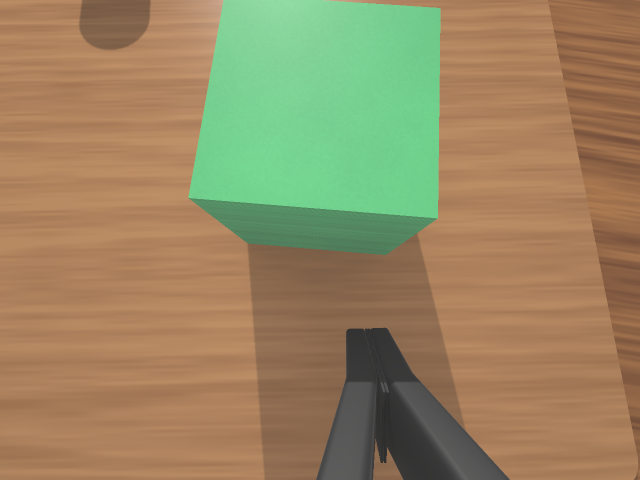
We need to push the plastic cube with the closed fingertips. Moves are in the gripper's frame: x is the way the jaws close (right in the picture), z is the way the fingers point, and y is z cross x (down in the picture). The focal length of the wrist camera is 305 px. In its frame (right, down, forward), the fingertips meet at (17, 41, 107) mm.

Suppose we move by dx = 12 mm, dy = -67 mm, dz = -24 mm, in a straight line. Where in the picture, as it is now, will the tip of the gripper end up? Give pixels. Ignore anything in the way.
(444, 157)

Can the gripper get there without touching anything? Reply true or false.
false

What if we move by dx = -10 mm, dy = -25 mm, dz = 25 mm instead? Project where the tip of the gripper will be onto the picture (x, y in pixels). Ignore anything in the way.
(333, 265)

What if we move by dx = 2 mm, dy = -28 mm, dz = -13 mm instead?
(381, 301)
